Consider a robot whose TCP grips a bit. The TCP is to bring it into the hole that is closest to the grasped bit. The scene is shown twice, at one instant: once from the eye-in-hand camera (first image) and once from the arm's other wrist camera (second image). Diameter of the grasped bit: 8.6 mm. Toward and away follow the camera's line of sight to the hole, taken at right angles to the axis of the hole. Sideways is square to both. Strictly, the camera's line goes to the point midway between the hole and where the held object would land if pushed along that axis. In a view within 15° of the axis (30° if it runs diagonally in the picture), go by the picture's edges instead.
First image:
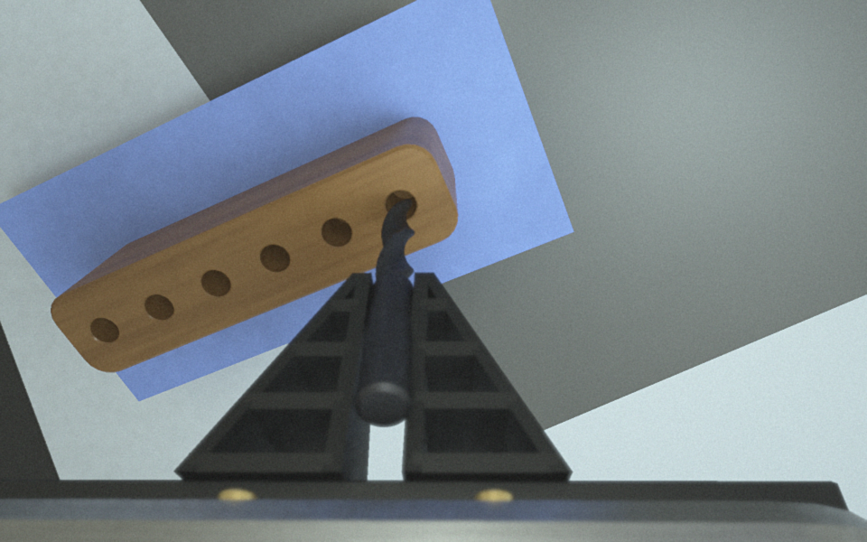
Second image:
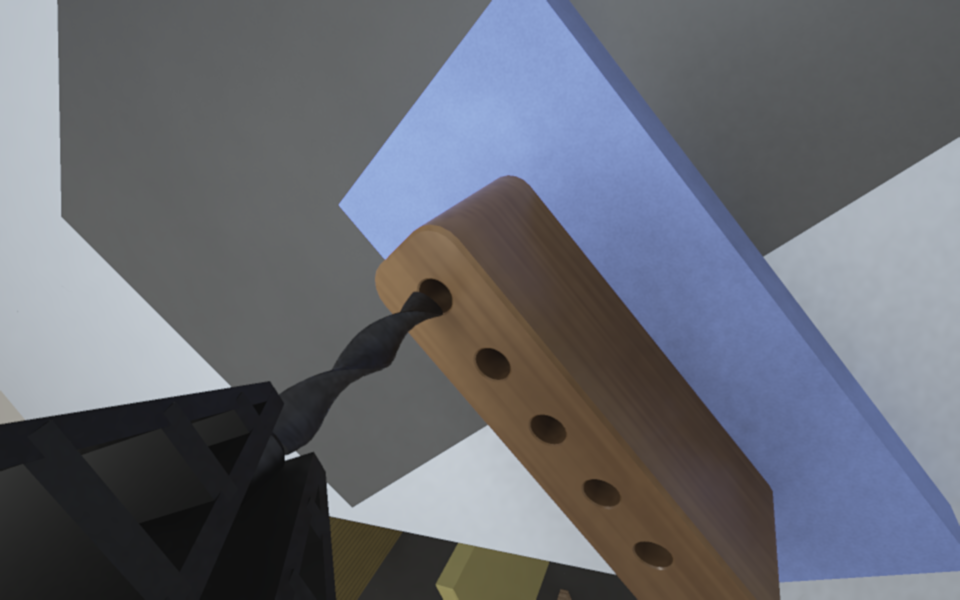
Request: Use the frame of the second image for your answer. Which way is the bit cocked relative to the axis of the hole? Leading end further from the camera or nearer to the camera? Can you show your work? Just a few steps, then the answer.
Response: If it were straight, the bit would be seen about 44° from end-on
It's seen about 41° from end-on
Its rear end leans 44 - 41 = 3° nearer to the camera, so its leading end points further from the camera
=> further
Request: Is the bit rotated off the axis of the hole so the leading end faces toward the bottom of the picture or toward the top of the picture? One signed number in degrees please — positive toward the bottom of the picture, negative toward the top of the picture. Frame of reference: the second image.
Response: 1
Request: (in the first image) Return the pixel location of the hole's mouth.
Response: [400, 205]
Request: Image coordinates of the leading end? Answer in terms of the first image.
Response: [400, 209]
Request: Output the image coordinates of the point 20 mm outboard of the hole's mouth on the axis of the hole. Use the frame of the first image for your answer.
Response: [396, 230]
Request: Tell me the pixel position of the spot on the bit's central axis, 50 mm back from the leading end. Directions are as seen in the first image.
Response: [392, 298]
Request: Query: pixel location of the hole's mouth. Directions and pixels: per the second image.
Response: [434, 297]
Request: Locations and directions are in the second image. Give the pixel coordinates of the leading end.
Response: [427, 303]
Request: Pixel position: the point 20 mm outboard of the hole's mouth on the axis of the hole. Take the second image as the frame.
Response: [382, 343]
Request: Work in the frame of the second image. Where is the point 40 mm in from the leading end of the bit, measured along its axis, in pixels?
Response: [297, 415]
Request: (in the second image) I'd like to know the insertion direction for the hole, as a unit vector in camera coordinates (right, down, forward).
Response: [0.44, -0.46, 0.77]
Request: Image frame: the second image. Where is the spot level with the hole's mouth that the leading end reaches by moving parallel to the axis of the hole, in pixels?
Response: [434, 297]
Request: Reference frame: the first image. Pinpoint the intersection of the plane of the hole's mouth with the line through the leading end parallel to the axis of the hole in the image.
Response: [400, 205]
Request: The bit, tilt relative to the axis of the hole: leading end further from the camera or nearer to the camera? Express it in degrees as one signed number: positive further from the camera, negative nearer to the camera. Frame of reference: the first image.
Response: -2
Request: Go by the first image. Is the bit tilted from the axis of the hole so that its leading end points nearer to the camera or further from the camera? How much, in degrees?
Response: nearer, 2 degrees
